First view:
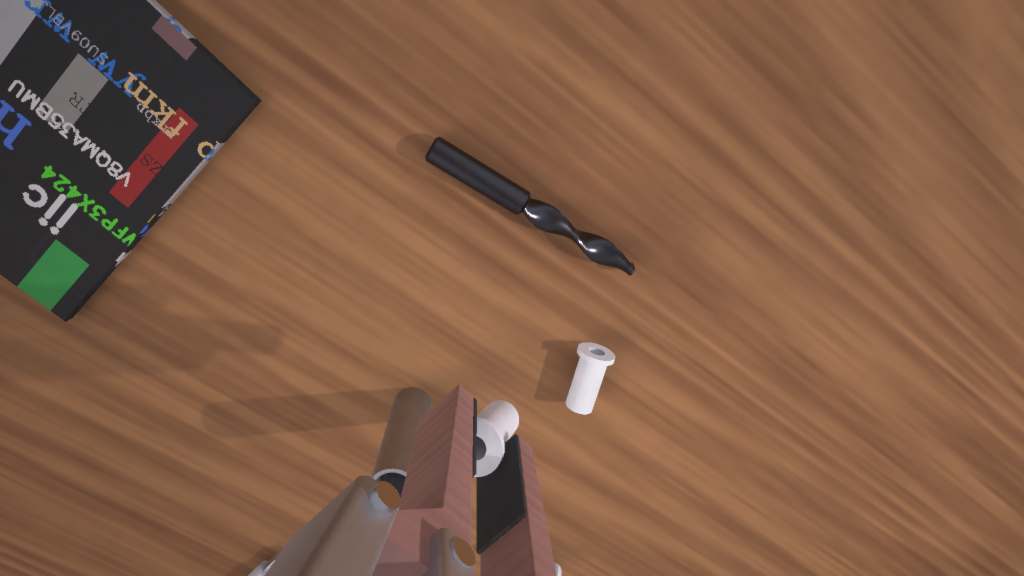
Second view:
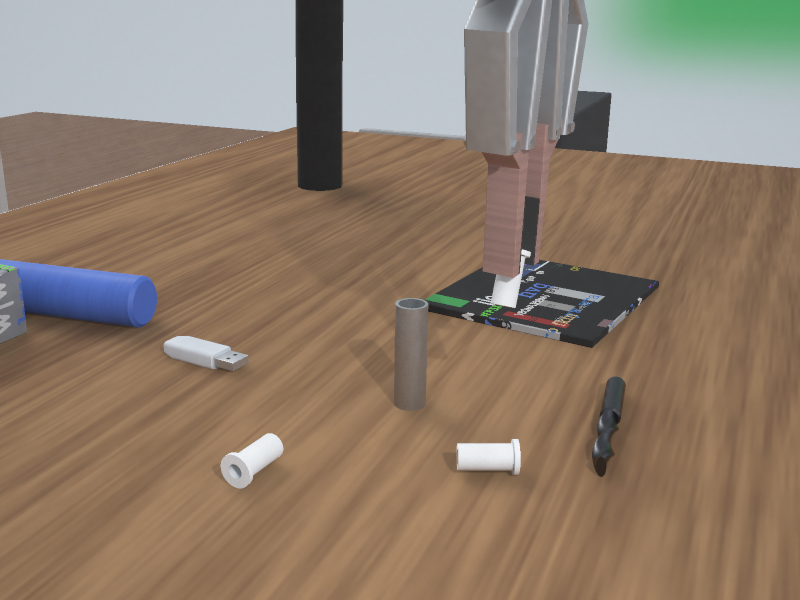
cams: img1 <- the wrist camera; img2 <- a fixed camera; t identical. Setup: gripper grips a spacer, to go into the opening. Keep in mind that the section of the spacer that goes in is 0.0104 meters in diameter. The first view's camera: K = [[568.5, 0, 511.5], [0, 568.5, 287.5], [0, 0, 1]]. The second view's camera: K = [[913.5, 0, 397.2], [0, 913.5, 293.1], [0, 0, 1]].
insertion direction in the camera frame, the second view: [-0.01, 0.94, 0.33]
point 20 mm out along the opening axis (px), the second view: (412, 260)
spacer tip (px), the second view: (503, 305)
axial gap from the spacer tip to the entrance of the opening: 8.4 mm
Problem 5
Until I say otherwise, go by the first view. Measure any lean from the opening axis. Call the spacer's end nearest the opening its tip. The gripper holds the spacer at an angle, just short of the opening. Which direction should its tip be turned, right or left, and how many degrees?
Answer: Left, 18.6 degrees
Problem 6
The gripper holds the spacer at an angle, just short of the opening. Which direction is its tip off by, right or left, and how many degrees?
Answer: Right, 18.6 degrees
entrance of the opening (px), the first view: (393, 488)
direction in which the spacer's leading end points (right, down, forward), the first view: [0.25, -0.07, 0.97]
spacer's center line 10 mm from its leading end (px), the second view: (507, 282)
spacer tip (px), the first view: (500, 418)
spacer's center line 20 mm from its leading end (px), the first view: (478, 442)
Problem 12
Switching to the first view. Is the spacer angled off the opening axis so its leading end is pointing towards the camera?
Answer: no
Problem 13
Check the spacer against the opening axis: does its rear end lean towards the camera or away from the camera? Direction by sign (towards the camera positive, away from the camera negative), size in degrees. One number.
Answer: 13.5
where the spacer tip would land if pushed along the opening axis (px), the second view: (502, 324)
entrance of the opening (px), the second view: (411, 303)
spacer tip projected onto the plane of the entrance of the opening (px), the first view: (500, 402)
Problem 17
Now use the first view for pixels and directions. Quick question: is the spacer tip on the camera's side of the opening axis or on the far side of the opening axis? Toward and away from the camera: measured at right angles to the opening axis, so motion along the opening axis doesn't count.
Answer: camera's side
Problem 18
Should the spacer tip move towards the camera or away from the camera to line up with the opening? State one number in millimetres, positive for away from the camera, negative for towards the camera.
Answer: 34.1
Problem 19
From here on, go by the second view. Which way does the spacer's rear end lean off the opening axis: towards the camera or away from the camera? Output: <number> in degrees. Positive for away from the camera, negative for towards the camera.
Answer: 21.1
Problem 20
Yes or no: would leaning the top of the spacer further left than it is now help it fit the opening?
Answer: yes
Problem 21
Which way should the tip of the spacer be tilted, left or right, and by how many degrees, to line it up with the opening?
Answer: Right, 9.0 degrees
